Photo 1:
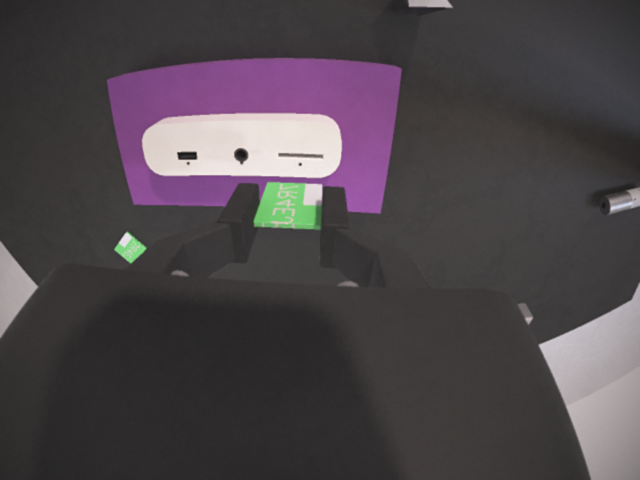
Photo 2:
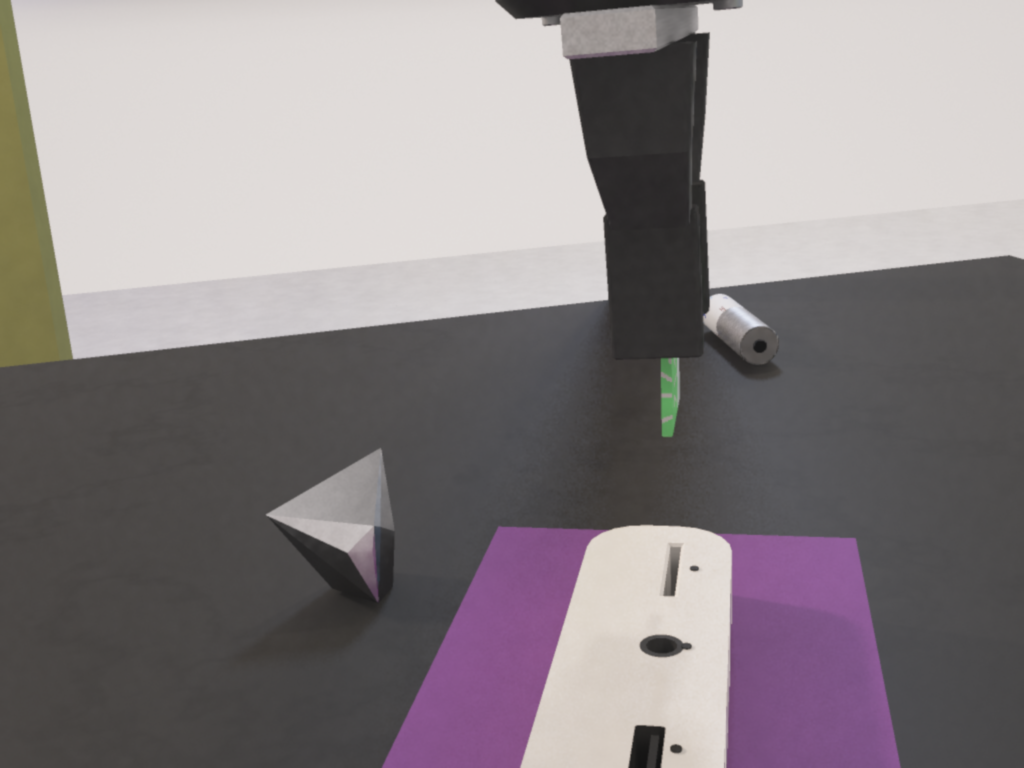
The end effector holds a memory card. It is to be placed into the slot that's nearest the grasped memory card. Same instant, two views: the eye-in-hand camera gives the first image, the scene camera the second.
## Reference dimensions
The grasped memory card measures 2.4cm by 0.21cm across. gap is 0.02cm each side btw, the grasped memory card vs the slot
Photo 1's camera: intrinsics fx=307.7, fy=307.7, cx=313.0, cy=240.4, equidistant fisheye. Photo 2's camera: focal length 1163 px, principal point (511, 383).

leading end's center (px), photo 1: (294, 185)
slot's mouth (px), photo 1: (300, 156)
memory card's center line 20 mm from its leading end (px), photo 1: (290, 208)
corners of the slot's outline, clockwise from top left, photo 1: (277, 153), (323, 155), (322, 159), (278, 157)
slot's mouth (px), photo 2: (672, 568)
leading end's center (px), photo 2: (671, 416)
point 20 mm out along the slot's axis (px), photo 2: (671, 483)
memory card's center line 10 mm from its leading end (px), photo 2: (670, 371)
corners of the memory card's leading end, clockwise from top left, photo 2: (669, 398), (679, 398), (672, 436), (662, 436)
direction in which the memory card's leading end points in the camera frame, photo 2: [0.05, 0.95, 0.30]
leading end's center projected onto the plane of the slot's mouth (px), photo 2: (673, 568)
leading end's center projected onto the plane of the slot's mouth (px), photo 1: (300, 156)
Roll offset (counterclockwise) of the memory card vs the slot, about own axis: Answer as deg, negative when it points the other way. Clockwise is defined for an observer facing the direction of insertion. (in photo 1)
0
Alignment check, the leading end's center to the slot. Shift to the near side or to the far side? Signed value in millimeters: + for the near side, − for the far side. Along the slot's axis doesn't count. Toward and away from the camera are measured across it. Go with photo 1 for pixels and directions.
0.2
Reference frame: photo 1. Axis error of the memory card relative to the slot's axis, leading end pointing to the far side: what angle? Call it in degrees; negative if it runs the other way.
0
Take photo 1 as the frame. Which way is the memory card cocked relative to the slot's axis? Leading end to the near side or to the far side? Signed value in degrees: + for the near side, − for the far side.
0
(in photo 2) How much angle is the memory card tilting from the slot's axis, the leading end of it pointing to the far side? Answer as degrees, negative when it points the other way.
0
